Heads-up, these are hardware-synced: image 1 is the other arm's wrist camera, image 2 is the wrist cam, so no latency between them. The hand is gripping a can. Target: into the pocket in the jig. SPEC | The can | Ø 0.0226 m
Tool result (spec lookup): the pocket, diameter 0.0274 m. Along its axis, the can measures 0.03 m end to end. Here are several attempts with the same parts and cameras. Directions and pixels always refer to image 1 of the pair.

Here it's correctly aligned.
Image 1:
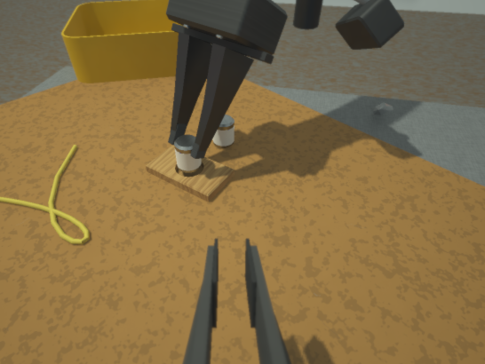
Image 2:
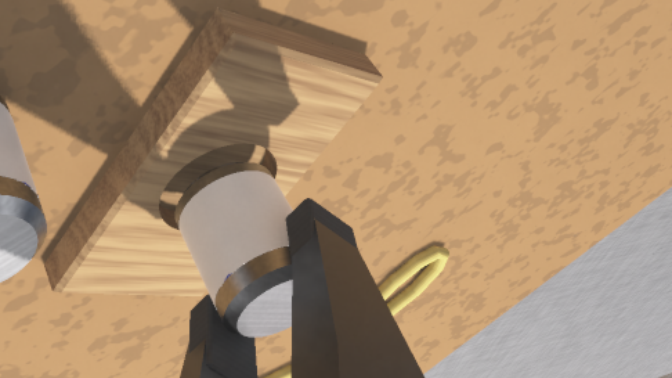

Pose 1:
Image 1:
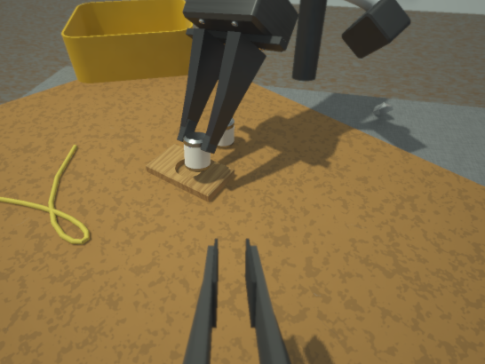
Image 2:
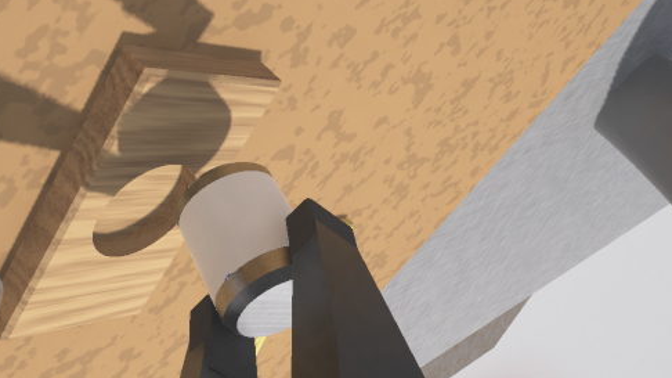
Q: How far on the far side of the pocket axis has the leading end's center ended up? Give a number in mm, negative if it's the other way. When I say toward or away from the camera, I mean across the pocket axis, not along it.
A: -13.6
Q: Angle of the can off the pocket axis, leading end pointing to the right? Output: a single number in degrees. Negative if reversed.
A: -3
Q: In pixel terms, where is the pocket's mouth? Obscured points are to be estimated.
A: (189,167)
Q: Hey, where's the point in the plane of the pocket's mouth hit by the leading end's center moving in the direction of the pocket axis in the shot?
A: (198,175)

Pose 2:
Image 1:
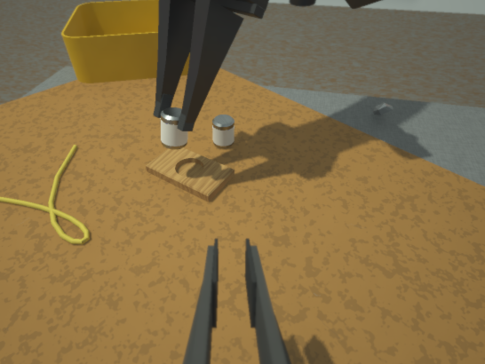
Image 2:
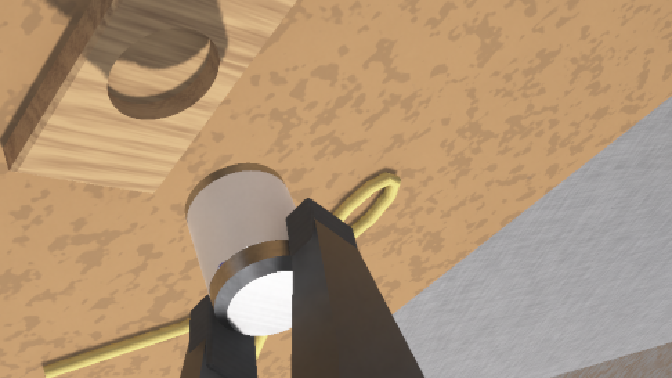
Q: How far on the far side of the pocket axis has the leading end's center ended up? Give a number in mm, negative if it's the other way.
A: -3.1
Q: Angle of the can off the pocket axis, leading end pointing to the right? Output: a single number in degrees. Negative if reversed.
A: -8
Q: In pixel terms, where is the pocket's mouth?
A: (189,167)
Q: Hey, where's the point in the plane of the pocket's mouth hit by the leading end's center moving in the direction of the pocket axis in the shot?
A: (178,170)

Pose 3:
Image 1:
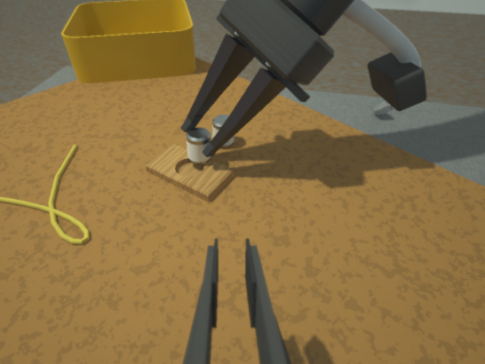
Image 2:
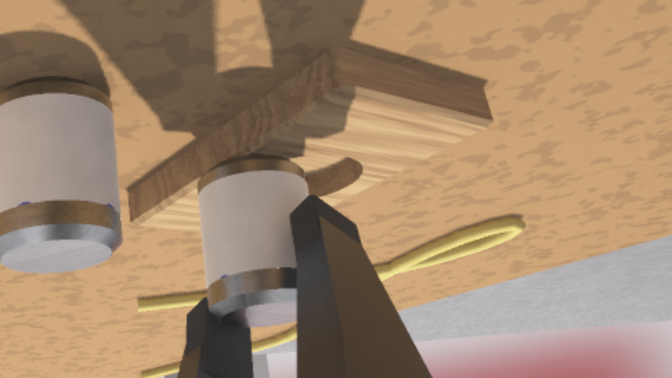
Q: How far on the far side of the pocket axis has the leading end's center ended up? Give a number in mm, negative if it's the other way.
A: 10.8
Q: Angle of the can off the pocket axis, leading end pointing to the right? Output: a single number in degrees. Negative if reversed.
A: -1
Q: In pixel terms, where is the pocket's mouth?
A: (189,167)
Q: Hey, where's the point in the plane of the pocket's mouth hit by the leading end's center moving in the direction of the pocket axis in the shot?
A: (199,159)
